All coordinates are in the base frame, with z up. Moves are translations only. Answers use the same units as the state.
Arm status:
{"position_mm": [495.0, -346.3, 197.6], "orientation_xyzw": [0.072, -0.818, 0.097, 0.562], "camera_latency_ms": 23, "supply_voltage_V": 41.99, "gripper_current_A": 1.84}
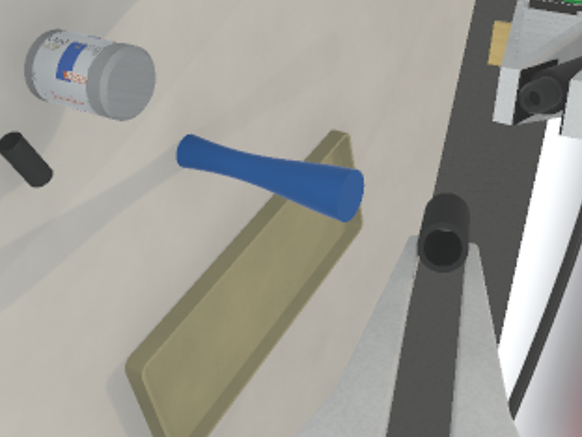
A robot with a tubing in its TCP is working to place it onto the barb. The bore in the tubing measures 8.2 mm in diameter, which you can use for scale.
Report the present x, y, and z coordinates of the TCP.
[495.0, -346.3, 197.6]
